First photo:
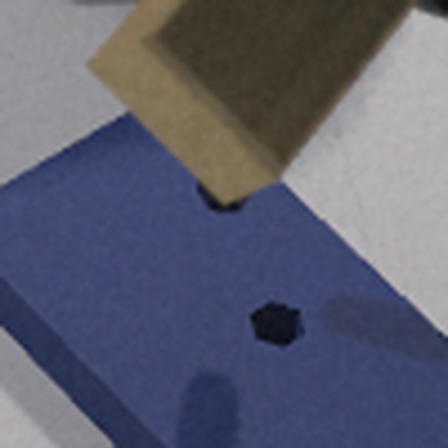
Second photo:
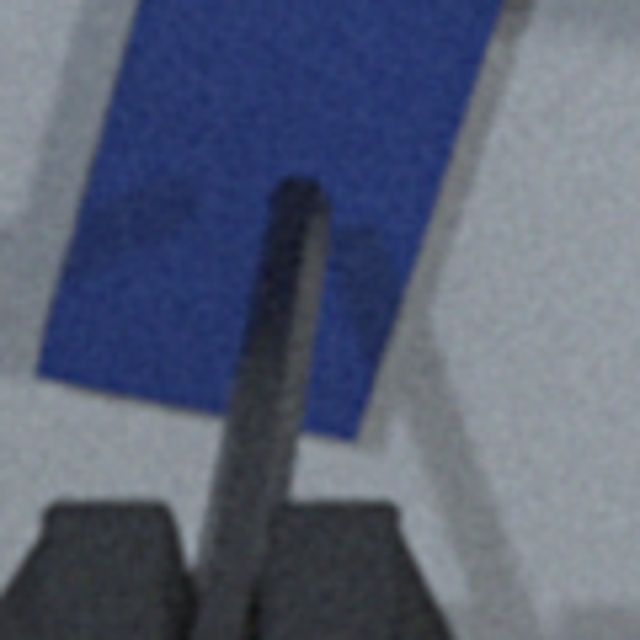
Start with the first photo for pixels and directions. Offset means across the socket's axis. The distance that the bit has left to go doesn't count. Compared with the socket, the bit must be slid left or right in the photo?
Right

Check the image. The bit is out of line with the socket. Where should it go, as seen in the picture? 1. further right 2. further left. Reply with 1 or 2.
1

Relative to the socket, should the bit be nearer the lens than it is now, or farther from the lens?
Nearer

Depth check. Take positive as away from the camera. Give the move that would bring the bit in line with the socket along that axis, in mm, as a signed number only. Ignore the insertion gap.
-3

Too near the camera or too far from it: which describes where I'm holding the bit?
Too far from it.

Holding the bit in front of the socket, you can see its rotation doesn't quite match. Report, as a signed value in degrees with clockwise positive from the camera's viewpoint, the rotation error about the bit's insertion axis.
-17 degrees

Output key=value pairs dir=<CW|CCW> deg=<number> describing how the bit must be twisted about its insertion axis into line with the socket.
dir=CW deg=17
